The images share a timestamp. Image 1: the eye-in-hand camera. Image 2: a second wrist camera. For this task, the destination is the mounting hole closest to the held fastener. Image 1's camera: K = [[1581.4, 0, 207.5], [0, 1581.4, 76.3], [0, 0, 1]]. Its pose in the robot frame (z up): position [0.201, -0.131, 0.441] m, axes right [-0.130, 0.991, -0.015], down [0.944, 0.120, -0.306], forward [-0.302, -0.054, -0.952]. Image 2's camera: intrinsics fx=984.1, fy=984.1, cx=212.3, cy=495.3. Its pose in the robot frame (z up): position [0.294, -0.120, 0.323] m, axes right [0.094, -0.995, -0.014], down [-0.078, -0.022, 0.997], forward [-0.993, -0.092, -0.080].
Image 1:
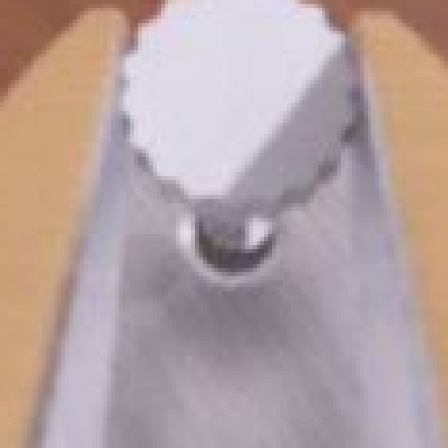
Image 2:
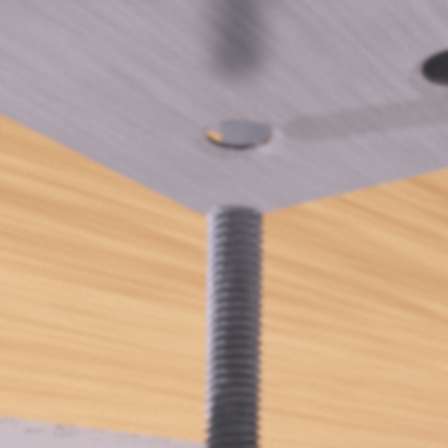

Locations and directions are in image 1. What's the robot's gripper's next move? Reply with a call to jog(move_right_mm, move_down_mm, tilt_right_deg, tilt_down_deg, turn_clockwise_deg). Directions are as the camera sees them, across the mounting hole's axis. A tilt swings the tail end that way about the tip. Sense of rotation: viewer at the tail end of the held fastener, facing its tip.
jog(-0.4, -0.3, 0, 0, 0)
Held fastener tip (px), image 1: [237, 215]
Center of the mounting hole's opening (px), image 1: [233, 232]
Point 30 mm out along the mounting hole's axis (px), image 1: [234, 166]
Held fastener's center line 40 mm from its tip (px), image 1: [238, 109]
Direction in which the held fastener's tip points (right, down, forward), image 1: [0.02, 0.31, 0.95]
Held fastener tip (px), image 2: [235, 213]
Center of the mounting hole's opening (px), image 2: [239, 141]
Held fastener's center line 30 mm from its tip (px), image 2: [233, 430]
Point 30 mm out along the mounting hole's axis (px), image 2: [236, 354]
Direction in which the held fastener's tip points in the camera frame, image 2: [0.01, -1.00, 0.08]
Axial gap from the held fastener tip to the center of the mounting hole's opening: 10 mm
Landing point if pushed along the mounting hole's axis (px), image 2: [236, 140]
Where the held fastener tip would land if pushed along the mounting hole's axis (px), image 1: [237, 235]

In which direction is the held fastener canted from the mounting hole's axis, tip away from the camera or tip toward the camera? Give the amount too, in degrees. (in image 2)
0°
